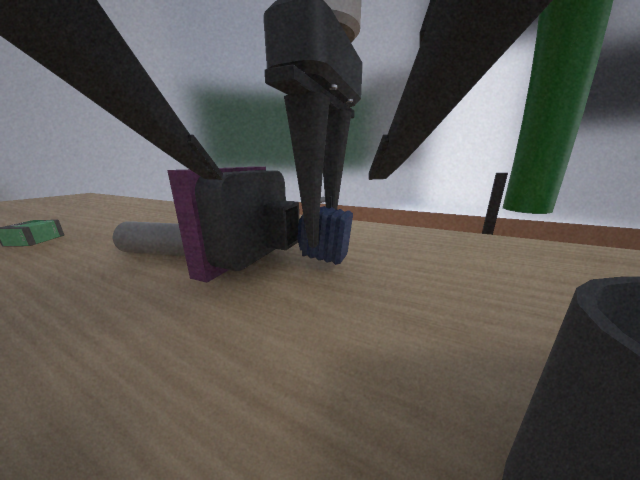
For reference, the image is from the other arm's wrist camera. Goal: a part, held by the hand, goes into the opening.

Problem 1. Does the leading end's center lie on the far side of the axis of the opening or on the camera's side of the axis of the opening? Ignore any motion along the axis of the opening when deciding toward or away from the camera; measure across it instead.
Camera's side
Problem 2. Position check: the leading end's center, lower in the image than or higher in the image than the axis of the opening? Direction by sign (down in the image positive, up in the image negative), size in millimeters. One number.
+1.6
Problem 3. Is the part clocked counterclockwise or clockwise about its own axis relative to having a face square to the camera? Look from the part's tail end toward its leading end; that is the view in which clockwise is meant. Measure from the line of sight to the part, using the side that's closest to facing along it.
Counterclockwise
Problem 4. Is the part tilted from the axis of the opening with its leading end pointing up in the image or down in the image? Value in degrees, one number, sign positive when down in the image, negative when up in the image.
-5
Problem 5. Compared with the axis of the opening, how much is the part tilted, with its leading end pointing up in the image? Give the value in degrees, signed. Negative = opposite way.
+5
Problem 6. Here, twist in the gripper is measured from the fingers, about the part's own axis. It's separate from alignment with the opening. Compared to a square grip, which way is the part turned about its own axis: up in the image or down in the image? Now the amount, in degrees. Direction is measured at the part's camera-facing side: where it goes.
0 degrees
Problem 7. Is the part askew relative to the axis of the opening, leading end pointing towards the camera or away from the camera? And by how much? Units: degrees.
3 degrees towards
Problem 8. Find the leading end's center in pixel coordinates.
(300, 228)
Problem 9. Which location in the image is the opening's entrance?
(292, 225)
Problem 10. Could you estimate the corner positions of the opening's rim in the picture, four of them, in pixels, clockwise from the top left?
(285, 210), (297, 205), (298, 238), (287, 246)
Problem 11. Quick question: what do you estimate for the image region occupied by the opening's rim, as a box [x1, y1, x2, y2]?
[285, 205, 298, 246]
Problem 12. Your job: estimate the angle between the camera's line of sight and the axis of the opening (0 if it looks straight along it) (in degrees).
62
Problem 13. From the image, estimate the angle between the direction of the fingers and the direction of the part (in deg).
96
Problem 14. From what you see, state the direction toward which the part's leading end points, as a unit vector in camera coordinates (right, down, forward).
[-0.93, -0.21, 0.31]
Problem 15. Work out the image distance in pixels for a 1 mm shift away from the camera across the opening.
0.6
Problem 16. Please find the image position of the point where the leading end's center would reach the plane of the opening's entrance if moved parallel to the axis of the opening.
(290, 227)
